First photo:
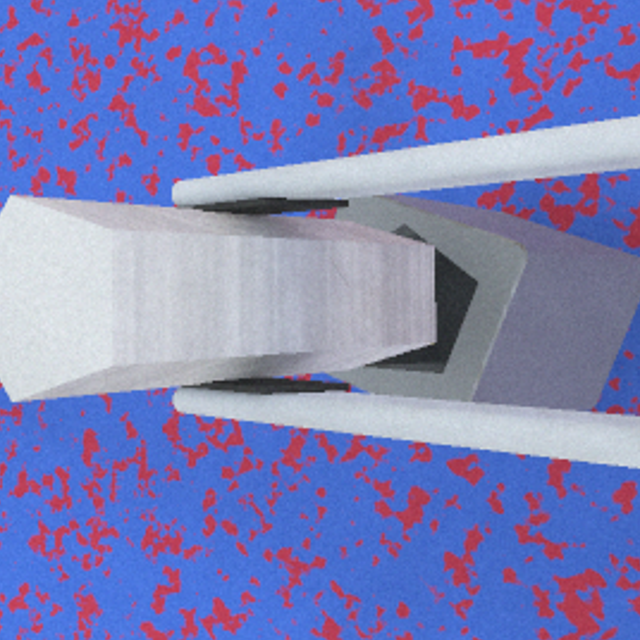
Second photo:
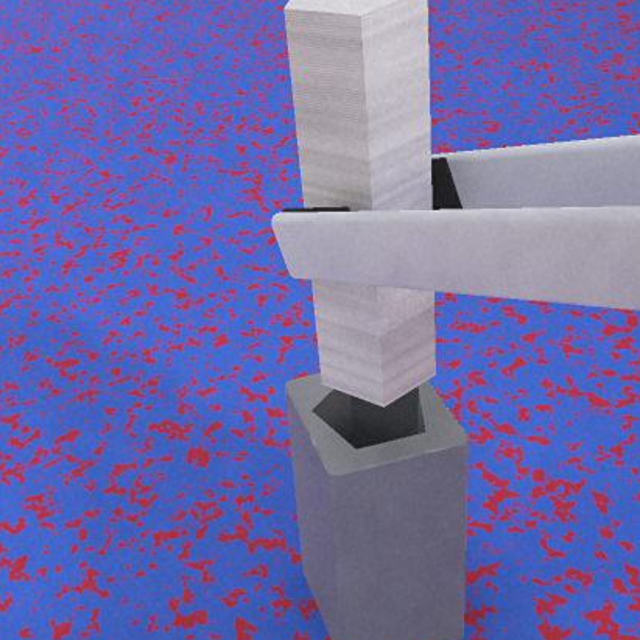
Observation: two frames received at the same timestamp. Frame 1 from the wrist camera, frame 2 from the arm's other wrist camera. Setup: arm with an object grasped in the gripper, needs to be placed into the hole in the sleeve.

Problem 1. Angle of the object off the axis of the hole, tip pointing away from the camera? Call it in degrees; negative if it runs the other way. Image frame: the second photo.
1
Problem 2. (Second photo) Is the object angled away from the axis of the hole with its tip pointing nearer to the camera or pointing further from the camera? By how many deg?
Further, 1°
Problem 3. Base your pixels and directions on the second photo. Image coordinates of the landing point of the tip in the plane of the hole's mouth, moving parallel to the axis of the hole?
(377, 407)
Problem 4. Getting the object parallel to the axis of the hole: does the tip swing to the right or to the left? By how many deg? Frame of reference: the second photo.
Left, 1°
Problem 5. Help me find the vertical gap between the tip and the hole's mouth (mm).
10 mm
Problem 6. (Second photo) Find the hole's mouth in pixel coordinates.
(371, 409)
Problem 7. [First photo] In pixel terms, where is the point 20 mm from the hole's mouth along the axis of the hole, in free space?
(338, 302)
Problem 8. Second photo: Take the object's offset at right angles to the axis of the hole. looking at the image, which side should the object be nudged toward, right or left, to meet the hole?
left
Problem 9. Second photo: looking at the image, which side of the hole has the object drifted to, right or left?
right
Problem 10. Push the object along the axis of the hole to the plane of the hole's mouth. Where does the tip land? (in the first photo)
(402, 296)
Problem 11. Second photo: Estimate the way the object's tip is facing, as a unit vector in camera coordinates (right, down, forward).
[0.18, 0.84, 0.51]
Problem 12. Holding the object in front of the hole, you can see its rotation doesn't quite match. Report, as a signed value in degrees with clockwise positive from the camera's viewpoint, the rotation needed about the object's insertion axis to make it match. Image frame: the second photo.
+21 degrees
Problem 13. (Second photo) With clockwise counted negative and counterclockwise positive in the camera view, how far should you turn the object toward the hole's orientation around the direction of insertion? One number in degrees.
-21°
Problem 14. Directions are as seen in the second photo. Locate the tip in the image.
(375, 367)
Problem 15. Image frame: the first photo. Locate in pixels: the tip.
(371, 295)
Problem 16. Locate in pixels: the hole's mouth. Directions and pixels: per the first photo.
(399, 304)
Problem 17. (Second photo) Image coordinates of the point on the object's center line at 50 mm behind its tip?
(362, 145)
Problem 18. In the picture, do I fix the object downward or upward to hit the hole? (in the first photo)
Fix it downward in the picture.
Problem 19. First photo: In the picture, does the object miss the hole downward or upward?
It misses upward in the picture.
